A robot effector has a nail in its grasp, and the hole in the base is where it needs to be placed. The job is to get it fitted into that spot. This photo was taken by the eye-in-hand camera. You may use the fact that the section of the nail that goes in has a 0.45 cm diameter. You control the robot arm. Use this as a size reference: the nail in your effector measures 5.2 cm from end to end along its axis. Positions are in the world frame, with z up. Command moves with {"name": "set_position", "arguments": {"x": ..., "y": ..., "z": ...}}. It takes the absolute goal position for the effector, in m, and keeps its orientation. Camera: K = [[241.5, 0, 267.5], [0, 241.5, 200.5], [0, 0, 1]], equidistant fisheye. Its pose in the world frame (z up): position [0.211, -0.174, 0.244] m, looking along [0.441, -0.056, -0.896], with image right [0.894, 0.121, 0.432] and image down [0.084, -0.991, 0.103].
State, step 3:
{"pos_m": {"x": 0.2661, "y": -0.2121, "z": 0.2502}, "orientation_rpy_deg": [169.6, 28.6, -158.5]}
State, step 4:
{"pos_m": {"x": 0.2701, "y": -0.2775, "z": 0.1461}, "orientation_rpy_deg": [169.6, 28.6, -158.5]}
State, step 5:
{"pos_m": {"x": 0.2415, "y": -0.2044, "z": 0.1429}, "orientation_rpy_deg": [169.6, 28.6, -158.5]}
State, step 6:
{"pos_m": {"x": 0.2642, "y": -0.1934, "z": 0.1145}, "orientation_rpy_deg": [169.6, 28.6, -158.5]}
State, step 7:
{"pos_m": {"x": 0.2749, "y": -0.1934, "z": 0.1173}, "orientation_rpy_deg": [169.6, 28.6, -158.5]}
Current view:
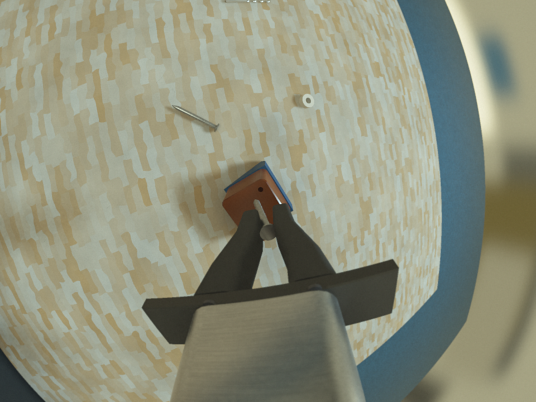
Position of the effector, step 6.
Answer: {"x": 0.2642, "y": -0.1934, "z": 0.1145}
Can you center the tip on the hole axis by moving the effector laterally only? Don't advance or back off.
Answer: {"name": "set_position", "arguments": {"x": 0.2790, "y": -0.1988, "z": 0.1169}}
